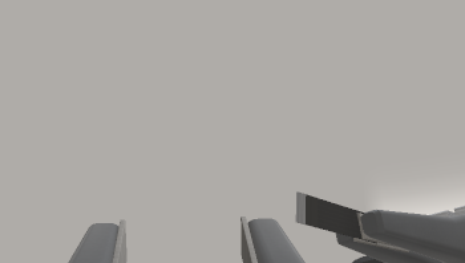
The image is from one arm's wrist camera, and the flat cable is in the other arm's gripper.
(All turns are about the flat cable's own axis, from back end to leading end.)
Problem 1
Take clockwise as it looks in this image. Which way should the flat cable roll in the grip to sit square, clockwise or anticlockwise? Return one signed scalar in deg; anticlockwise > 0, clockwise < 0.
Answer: 12
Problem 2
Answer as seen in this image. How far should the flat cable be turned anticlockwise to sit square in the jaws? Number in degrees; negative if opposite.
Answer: 12
